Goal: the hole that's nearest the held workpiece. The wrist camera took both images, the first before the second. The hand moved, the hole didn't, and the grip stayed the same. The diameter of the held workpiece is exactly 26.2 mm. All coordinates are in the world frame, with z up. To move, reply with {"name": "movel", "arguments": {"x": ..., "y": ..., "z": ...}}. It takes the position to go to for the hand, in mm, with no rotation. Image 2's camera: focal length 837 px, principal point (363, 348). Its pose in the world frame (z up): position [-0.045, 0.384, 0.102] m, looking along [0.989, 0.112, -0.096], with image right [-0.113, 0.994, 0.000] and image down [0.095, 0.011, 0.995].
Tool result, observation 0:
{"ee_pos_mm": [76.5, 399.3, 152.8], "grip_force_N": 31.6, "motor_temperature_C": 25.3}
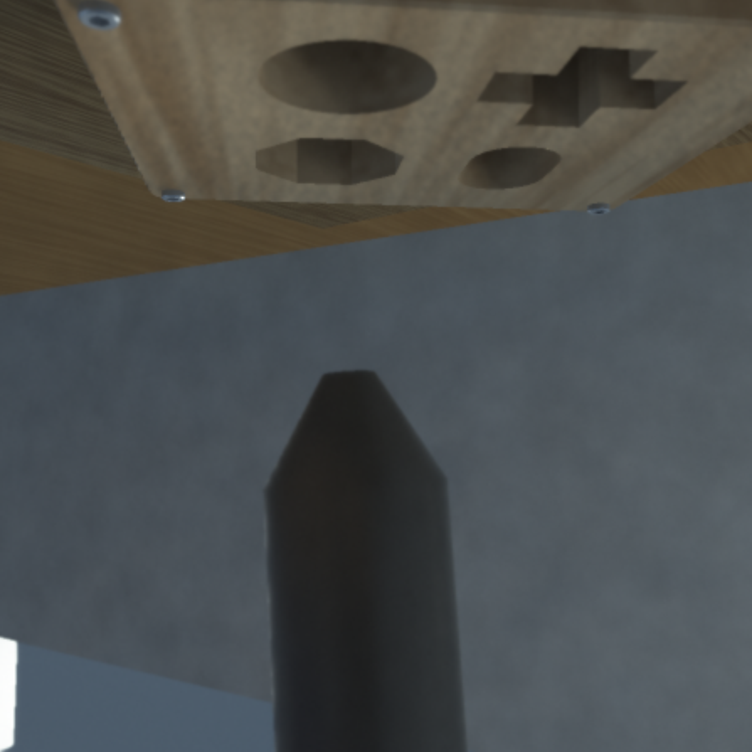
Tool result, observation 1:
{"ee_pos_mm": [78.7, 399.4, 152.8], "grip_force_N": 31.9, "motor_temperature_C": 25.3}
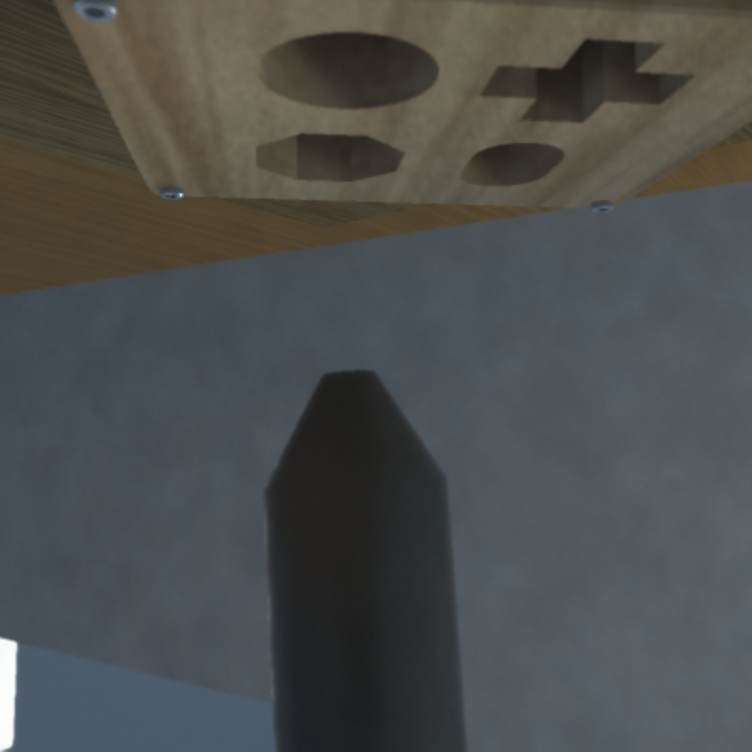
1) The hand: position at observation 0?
[76.5, 399.3, 152.8]
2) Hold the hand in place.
{"name": "movel", "arguments": {"x": 78.7, "y": 399.4, "z": 152.8}}
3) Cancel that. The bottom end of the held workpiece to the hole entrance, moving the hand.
{"name": "movel", "arguments": {"x": 77.7, "y": 399.1, "z": 108.5}}
